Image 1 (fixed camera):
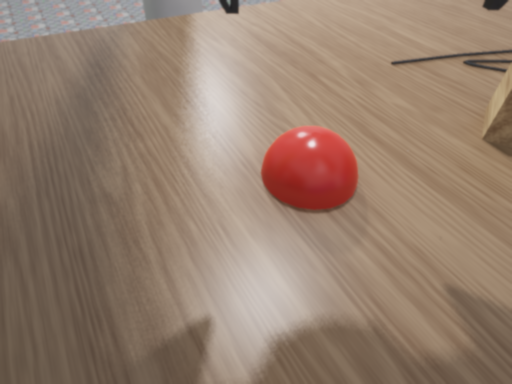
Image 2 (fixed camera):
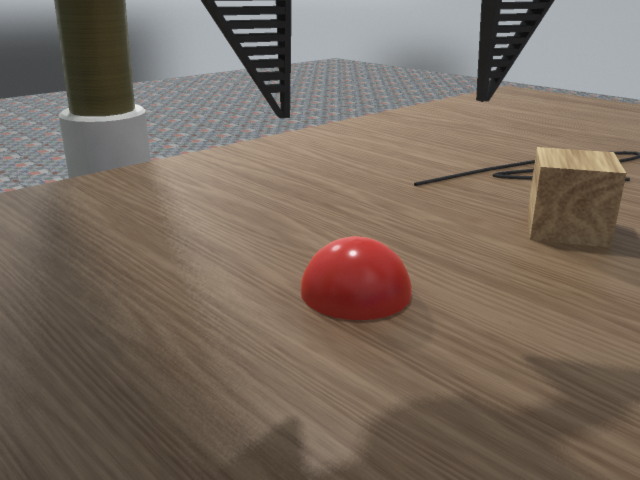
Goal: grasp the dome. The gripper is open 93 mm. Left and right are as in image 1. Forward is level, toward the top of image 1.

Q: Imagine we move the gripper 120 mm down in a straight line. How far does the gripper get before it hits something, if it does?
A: About 107 mm
